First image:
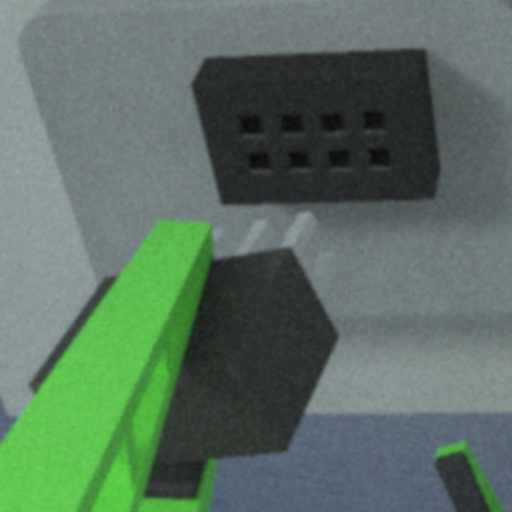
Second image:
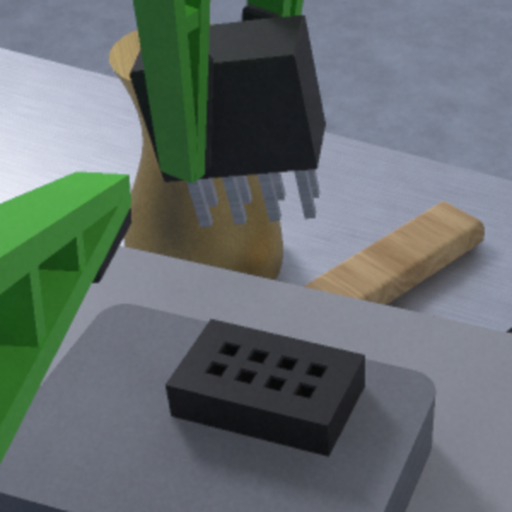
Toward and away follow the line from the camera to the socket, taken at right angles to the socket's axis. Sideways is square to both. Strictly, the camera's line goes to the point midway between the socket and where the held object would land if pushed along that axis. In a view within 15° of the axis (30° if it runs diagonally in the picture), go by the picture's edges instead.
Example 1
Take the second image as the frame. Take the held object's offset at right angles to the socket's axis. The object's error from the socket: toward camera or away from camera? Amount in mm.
Away from camera, 3.3 mm.

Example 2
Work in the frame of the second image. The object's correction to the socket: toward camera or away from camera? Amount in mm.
Toward camera, 3.3 mm.

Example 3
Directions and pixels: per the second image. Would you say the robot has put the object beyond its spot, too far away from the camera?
Yes

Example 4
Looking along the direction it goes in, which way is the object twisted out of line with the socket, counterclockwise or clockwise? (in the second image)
It's twisted 14.8° counterclockwise out of line.

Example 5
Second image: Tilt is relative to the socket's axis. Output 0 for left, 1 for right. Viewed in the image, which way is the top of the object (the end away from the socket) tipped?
0

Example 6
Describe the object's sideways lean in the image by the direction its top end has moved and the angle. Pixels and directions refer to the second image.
Left, 8.6°

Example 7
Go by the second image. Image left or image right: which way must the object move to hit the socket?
Image left

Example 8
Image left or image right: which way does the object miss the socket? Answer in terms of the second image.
Image right

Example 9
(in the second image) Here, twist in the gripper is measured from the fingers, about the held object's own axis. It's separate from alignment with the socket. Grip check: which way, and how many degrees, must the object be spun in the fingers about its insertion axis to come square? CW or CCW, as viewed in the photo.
CW 22.0°

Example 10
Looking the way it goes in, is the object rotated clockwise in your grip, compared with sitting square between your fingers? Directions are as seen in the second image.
No
